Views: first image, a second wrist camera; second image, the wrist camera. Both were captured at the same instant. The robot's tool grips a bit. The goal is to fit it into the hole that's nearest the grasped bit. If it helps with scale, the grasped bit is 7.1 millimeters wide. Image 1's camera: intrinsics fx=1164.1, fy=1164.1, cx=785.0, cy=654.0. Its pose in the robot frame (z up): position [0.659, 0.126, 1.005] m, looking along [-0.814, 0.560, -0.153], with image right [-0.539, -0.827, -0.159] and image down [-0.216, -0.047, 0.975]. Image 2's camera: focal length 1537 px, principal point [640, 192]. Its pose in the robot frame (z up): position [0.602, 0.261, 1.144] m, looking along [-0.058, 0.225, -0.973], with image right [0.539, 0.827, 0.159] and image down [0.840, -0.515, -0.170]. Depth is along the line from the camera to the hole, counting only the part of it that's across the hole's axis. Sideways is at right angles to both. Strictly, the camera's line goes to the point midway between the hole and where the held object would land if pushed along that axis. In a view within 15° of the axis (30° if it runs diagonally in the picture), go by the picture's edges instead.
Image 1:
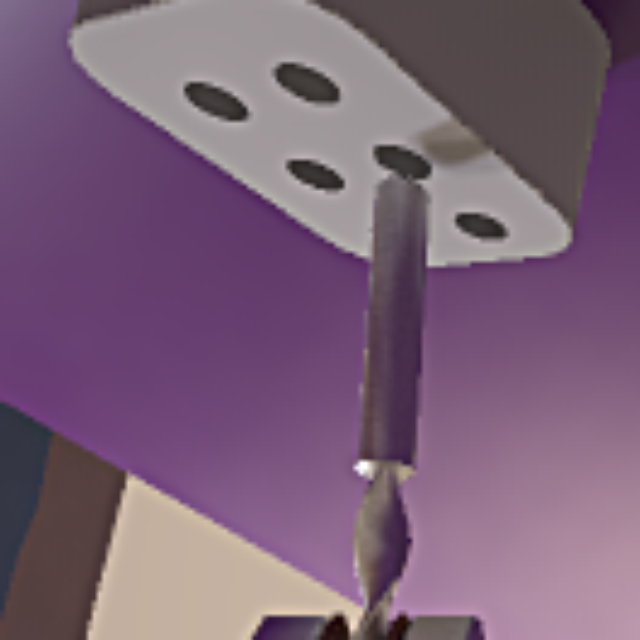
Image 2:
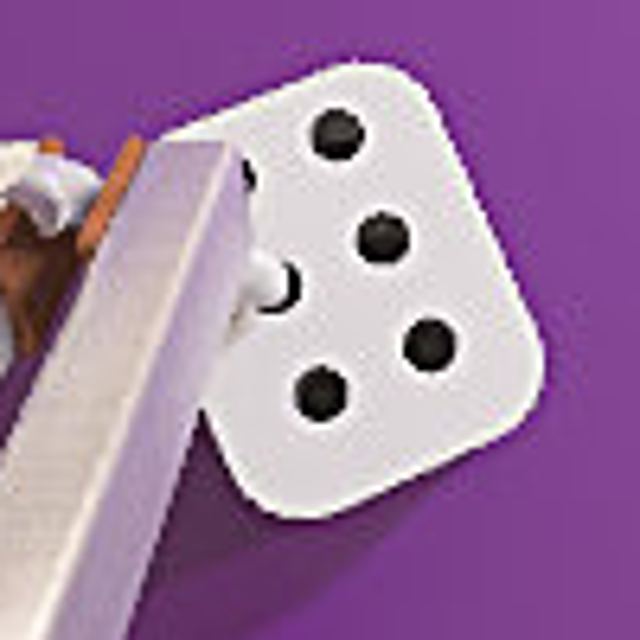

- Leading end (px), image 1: [403, 189]
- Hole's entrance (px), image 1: [402, 162]
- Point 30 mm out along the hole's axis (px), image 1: [354, 369]
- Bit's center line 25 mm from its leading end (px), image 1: [392, 363]
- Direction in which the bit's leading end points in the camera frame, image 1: [0.00, -0.99, 0.17]
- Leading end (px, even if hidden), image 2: [264, 283]
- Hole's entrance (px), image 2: [273, 286]
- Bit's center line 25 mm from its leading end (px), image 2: [215, 263]
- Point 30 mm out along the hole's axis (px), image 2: [255, 259]
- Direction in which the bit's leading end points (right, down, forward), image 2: [0.00, 0.16, 0.99]
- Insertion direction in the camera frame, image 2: [-0.16, 0.17, 0.97]
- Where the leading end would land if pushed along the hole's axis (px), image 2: [267, 286]
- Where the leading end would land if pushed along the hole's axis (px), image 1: [409, 163]
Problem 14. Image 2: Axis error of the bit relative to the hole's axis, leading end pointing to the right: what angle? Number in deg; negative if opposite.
+9
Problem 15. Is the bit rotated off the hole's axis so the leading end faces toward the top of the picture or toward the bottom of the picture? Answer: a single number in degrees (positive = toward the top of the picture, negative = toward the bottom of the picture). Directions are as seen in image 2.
+1
